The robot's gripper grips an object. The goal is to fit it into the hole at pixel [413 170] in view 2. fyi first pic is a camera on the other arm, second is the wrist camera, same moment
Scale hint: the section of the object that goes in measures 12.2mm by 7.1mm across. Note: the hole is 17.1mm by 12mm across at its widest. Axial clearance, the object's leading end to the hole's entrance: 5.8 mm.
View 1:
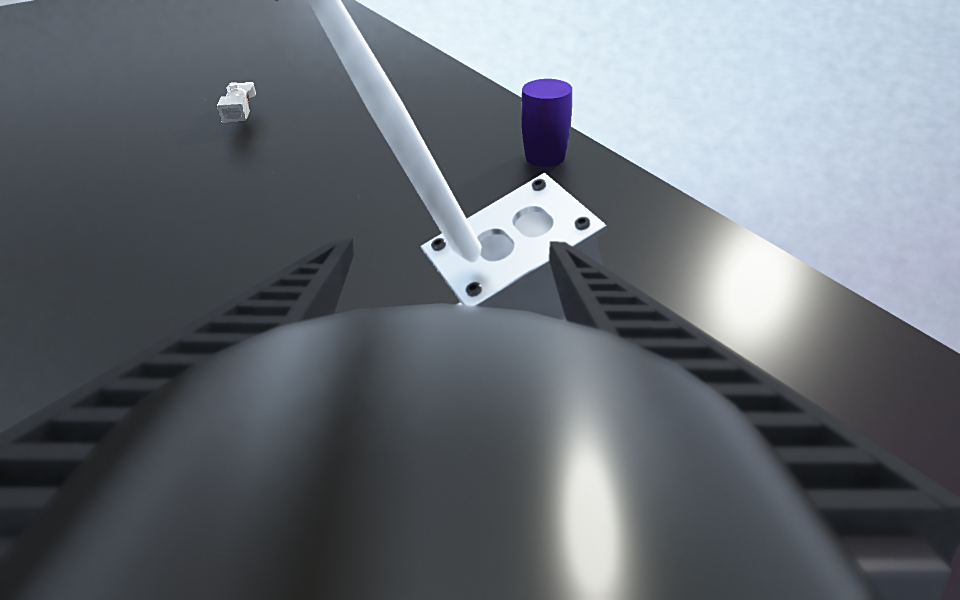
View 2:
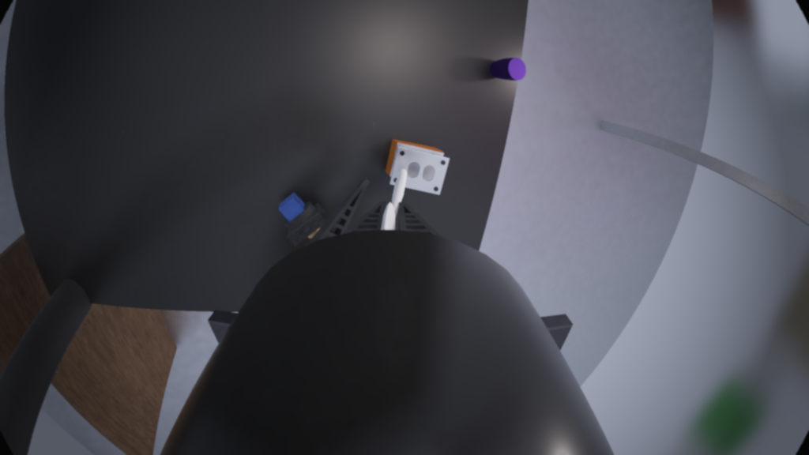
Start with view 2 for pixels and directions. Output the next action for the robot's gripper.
Tilt the object's rear end 5 degrees to the right, pivoting on its leading end. Turn it 11 degrees clockwise, as seen from its rear end. Shift the object 10.7 mm to the right and 3.0 mm toward the top of the picture. Then guide it straight in.
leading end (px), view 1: [470, 255]
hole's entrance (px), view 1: [493, 244]
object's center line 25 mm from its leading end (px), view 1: [439, 201]
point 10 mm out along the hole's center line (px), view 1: [485, 223]
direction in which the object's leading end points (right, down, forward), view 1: [0.36, 0.60, 0.72]
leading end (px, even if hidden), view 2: [403, 174]
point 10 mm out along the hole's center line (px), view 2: [414, 172]
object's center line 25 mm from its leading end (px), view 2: [401, 179]
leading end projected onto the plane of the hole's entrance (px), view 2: [403, 172]
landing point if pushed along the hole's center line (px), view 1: [476, 267]
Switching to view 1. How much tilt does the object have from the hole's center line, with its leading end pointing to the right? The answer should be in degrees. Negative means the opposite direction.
4
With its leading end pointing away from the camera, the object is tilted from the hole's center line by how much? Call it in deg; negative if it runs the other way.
1
